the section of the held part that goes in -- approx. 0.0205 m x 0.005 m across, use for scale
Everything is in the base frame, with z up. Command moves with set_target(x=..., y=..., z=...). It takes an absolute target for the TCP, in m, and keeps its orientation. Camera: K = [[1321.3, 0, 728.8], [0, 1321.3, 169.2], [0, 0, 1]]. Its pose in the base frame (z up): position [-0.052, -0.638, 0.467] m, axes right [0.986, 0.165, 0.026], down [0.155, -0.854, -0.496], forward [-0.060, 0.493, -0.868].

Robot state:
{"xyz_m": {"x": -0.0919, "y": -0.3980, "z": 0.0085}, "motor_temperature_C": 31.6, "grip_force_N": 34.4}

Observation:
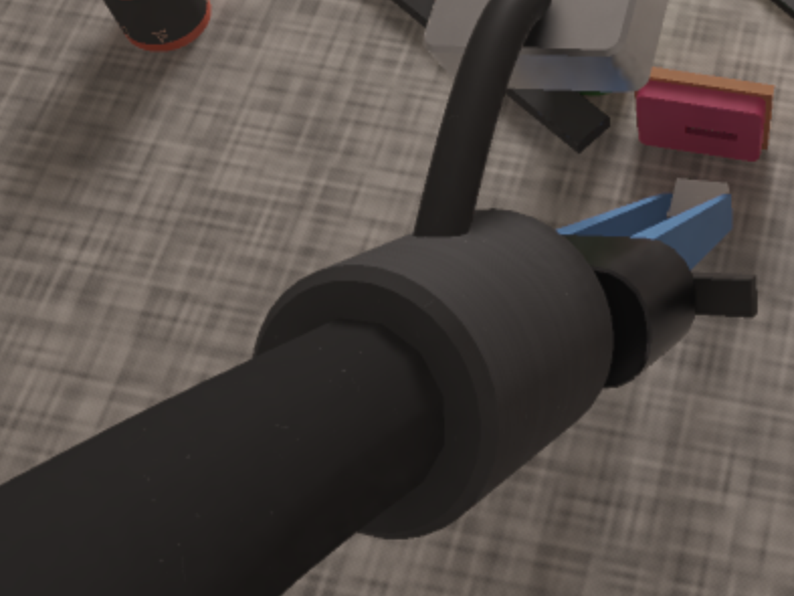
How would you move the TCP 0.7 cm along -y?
set_target(x=-0.0919, y=-0.4050, z=0.0085)
